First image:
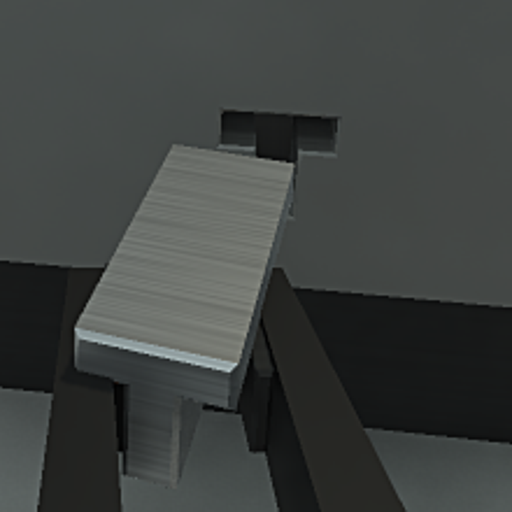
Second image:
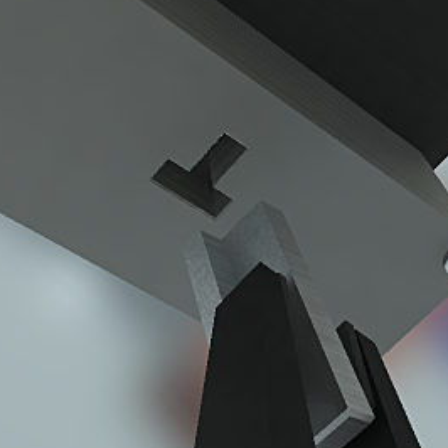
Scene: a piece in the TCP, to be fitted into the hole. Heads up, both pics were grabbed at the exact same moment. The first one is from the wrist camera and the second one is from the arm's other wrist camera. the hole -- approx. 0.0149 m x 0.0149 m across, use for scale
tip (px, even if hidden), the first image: [230, 205]
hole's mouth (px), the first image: [275, 166]
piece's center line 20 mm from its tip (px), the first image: [195, 298]
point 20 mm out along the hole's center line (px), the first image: [282, 251]
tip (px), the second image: [241, 232]
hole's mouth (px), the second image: [209, 171]
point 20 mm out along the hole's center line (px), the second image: [223, 241]
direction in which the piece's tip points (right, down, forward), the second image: [-0.23, -0.53, 0.82]
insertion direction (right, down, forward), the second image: [-0.11, -0.43, 0.90]
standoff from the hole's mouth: 12 mm
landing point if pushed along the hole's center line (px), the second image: [232, 190]
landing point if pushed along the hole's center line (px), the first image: [230, 157]
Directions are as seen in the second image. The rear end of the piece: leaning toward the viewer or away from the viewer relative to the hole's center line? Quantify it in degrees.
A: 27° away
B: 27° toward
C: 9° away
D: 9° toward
C
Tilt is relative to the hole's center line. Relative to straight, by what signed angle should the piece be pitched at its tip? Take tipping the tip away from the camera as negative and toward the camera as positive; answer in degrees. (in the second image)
-9°
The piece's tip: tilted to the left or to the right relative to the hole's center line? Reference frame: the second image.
left
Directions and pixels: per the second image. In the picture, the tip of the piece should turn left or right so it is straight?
right
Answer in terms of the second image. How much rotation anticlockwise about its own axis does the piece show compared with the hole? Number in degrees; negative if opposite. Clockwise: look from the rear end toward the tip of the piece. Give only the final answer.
0
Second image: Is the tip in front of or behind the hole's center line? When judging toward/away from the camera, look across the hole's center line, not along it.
behind
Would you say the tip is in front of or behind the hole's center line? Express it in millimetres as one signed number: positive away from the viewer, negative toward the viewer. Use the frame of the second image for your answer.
5
